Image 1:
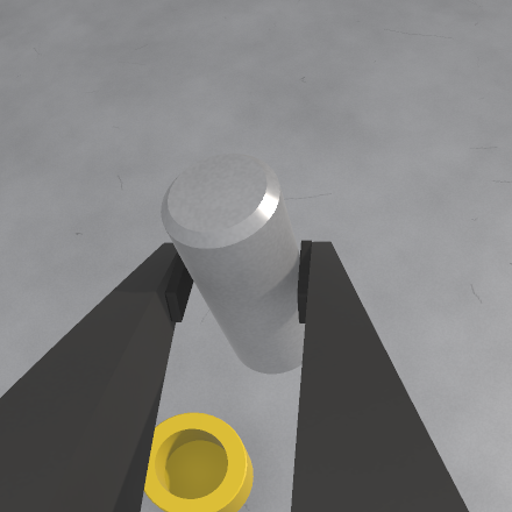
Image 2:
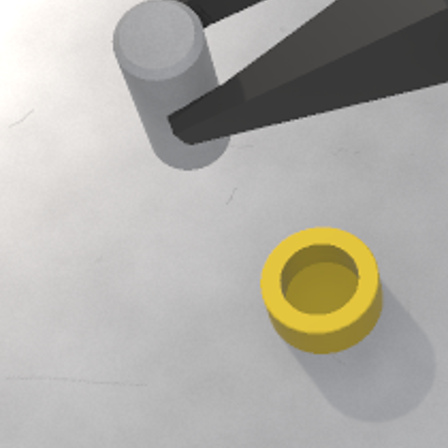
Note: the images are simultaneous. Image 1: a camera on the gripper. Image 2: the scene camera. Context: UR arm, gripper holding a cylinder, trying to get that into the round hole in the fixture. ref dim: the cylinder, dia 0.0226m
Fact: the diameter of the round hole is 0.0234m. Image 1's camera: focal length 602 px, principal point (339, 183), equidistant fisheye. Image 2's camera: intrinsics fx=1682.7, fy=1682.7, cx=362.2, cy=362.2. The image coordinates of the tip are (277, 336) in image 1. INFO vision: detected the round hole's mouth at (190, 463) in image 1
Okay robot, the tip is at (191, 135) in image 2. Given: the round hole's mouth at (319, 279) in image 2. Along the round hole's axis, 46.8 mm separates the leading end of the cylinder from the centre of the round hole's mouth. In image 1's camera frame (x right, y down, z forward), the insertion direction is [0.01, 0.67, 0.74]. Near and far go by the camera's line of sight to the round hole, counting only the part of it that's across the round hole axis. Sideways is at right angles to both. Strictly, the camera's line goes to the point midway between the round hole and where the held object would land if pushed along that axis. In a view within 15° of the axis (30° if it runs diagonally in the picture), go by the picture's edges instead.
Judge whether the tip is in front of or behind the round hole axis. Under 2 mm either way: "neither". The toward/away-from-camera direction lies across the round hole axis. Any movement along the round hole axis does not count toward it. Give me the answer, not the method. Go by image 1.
behind
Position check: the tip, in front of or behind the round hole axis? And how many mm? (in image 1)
5 mm behind
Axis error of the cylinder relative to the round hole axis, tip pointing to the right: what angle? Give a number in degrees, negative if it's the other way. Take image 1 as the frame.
6
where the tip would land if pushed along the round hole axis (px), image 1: (291, 404)
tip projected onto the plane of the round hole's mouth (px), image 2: (220, 217)
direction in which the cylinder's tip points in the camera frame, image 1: [0.11, 0.66, 0.74]
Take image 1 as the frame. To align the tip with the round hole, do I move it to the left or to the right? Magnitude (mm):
37 mm left
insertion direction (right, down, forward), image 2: [0.10, 0.40, 0.91]
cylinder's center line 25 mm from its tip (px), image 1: (254, 283)
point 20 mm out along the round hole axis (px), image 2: (311, 247)
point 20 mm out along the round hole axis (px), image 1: (174, 443)
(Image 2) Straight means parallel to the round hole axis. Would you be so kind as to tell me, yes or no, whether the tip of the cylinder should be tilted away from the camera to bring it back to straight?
No
